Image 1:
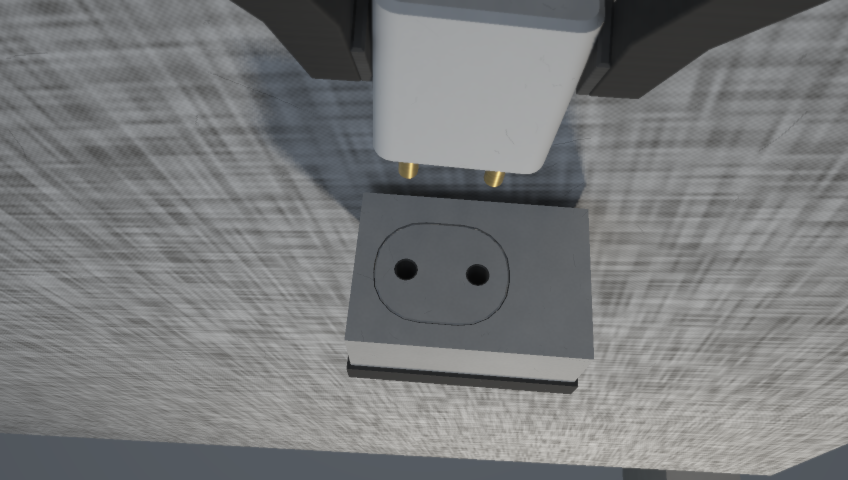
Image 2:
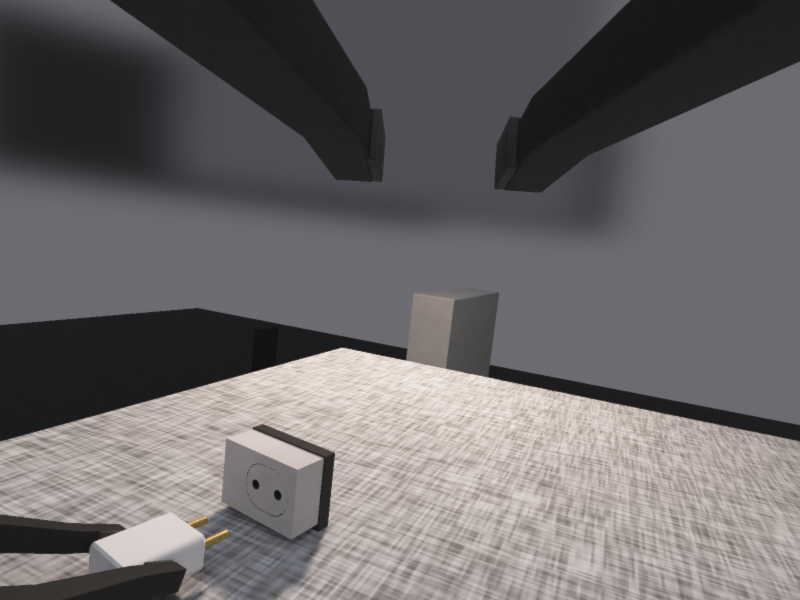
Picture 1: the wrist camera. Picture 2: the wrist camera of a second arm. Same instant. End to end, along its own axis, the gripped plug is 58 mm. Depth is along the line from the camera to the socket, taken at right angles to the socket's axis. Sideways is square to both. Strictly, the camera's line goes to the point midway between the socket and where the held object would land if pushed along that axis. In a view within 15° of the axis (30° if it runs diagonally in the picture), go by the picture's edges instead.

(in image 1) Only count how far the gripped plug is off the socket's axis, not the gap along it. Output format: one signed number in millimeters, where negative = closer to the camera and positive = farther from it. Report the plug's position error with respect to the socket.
8.1
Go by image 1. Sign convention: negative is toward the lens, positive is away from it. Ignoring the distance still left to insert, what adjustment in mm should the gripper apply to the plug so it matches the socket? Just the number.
-8.1
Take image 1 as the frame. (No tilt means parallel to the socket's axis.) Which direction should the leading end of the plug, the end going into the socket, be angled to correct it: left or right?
right
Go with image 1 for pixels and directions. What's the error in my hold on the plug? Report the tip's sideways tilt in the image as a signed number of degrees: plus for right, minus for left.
-2.6°
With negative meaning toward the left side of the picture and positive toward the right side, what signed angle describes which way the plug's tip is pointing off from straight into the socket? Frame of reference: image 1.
-2.6°
